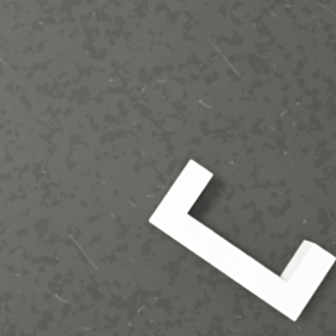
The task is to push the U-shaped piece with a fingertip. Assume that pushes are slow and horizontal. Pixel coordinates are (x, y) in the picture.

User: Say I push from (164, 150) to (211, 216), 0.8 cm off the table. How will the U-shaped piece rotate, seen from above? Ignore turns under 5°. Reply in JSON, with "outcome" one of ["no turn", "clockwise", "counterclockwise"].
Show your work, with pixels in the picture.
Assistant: In the picture, it goes mostly down.
The center of mass is at (234, 246).
The push's line passes through the center of mass.
Pushing down, through the center of mass, slides it with almost no turn.
Answer: {"outcome": "no turn"}
